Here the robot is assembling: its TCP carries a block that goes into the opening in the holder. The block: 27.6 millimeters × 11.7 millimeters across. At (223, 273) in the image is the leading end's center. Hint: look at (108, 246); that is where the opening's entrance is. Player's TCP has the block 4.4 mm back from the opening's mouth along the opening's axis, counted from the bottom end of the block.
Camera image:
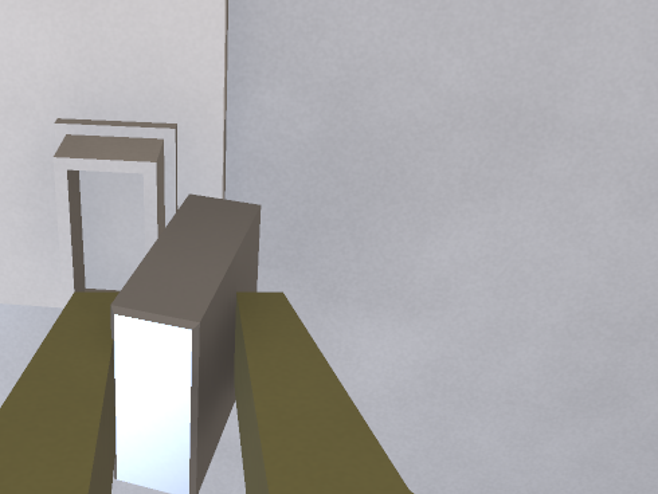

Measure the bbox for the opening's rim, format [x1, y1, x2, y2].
[66, 169, 146, 319]
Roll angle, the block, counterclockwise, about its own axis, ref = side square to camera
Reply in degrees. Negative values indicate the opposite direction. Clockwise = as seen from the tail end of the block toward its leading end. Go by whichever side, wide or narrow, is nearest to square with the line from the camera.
22
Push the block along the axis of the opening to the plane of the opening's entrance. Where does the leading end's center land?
(225, 258)
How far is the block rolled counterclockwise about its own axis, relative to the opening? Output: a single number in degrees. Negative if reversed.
0
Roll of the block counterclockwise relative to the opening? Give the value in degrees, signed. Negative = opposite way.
0
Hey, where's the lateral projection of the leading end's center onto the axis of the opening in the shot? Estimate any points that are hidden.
(102, 261)
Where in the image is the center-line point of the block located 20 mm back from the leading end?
(186, 344)
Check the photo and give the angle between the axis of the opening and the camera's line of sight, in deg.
34
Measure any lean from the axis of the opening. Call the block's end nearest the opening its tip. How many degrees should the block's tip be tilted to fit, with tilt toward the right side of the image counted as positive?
-11°
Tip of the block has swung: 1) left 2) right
2
